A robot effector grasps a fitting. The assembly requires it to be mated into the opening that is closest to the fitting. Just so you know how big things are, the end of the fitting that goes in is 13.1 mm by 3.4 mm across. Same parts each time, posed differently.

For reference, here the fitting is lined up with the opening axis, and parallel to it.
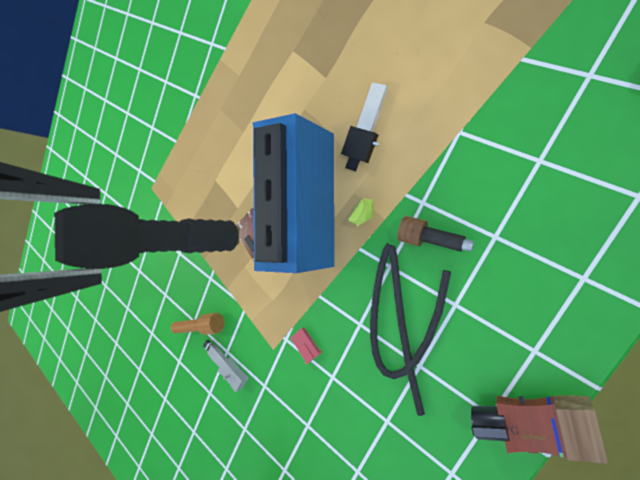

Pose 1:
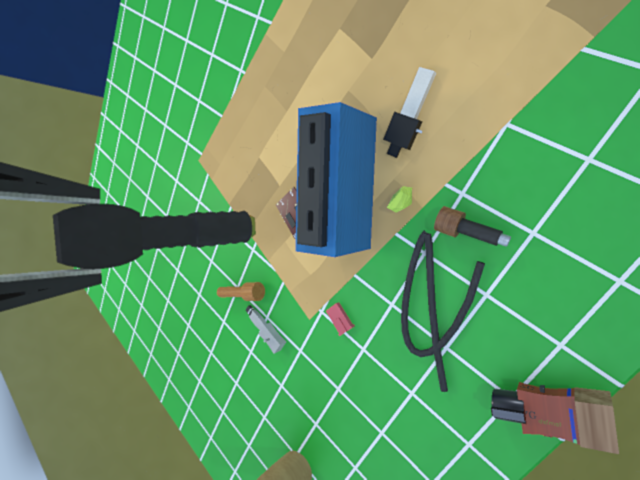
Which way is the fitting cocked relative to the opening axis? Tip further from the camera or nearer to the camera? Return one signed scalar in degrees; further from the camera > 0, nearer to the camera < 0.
-4
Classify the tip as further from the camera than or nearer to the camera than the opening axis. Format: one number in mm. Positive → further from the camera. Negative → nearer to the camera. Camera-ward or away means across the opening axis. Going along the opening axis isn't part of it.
-3.2
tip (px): [254, 226]
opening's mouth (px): [310, 220]
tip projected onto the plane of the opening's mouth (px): [313, 221]
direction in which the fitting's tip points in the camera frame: [0.63, -0.08, 0.77]
